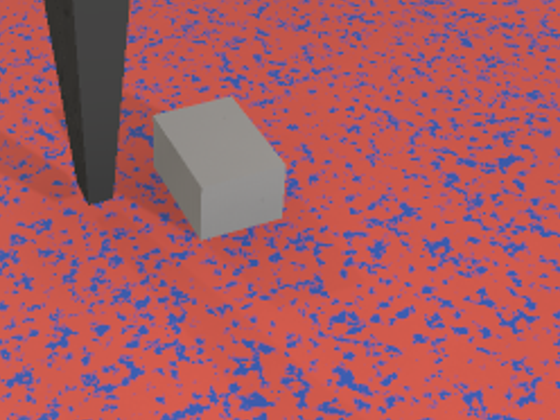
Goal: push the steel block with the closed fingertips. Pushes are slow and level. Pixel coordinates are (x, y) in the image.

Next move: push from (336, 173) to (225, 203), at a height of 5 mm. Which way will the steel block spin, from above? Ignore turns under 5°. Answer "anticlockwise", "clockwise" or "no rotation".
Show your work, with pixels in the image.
In the image, it goes mostly left.
The center of mass is at (216, 166). Projected to the push's height, it's at (216, 175).
The push's line passes below the center of mass.
Pushing left, below the center of mass, turns it clockwise.
Answer: clockwise
